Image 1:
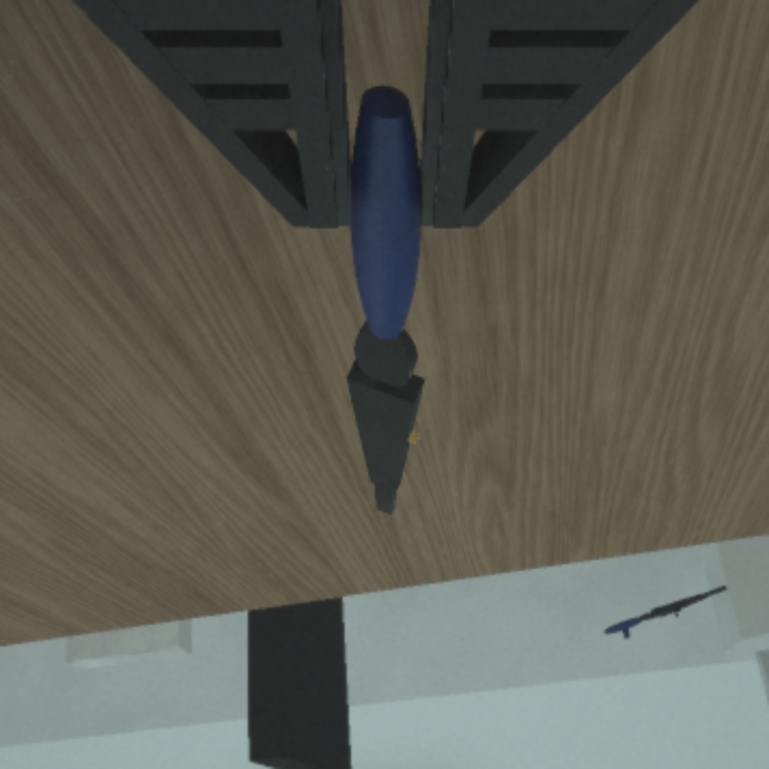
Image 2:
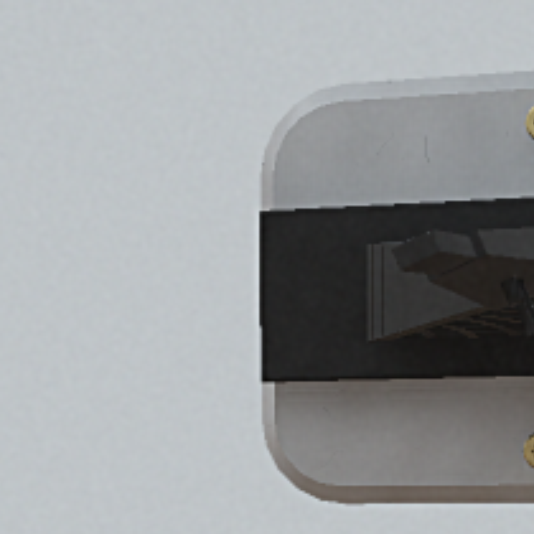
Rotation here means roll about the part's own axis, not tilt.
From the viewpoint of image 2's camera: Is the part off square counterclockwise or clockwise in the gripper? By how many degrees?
Counterclockwise, 23 degrees
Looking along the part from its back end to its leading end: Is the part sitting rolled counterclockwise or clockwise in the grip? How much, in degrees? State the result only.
Clockwise, 23 degrees
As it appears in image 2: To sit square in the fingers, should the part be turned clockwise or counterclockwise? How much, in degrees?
Clockwise, 23 degrees
